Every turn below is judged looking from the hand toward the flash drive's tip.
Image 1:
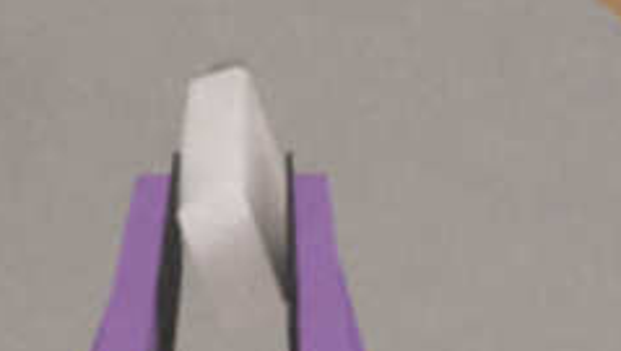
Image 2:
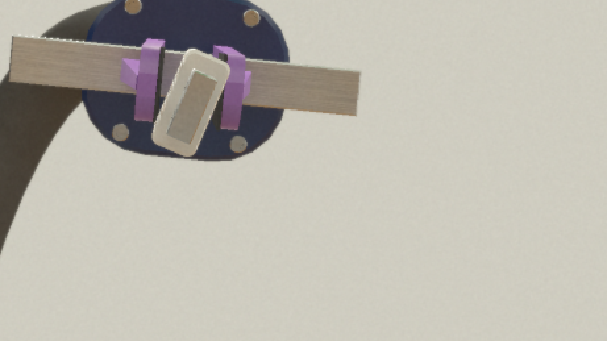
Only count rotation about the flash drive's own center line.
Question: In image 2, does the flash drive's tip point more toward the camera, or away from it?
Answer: toward
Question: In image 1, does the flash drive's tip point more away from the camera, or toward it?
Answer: away
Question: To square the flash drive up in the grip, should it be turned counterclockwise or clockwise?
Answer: clockwise
